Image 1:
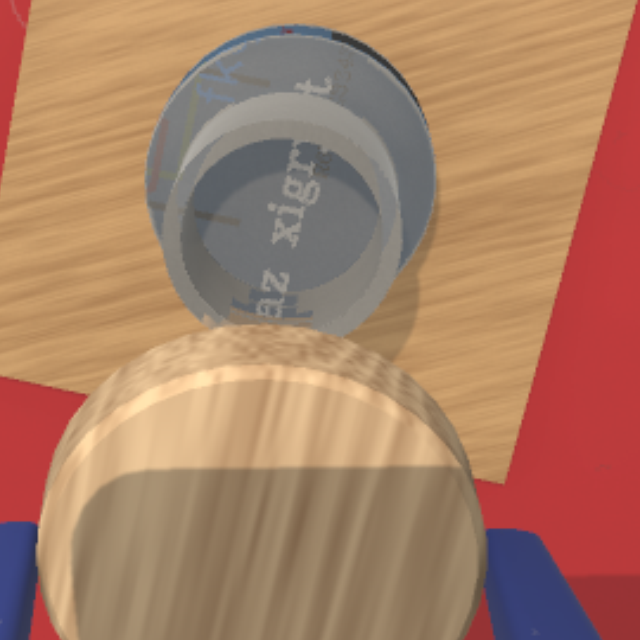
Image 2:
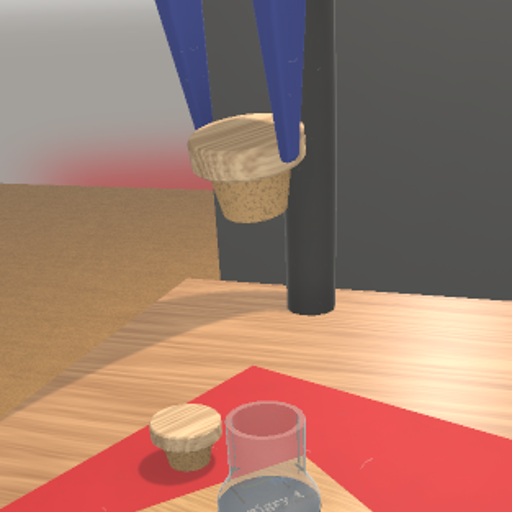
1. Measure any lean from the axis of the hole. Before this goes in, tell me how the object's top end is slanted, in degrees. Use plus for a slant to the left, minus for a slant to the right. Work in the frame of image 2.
+5°
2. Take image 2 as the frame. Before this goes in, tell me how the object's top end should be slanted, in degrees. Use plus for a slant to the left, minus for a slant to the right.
-5°
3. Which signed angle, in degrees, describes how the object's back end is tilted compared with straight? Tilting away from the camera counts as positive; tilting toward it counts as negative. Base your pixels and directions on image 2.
-9°
